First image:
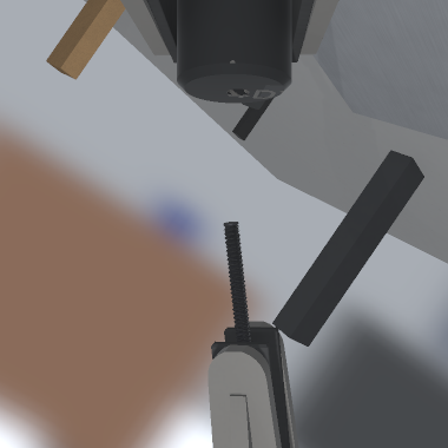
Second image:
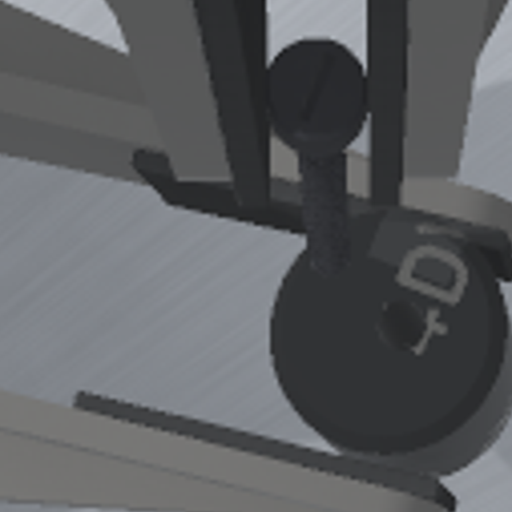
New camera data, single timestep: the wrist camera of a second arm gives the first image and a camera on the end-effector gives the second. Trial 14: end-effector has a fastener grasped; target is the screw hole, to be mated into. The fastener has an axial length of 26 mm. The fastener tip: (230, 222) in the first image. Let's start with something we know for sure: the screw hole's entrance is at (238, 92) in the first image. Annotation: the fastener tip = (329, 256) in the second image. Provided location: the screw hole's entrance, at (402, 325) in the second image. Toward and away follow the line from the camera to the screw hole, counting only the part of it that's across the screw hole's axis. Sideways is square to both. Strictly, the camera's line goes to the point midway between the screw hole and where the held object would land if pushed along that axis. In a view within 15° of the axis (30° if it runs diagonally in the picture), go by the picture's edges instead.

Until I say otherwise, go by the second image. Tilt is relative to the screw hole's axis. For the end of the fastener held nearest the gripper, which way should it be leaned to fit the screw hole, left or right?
left
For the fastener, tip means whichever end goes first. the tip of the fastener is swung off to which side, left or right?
left
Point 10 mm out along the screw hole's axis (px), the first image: (238, 146)
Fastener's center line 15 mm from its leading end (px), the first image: (239, 301)
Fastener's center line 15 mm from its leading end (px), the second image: (322, 171)
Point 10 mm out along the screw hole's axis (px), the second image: (384, 295)
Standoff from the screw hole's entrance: 0.0242 m
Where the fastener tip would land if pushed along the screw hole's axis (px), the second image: (381, 336)
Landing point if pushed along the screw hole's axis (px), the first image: (230, 89)
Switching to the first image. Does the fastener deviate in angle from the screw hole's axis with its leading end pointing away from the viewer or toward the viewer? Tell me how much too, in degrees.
Toward, 7.6 degrees
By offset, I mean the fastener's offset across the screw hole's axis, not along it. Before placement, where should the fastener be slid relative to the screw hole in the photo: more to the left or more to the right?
It should be slid more to the right.
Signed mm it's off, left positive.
1.3 mm
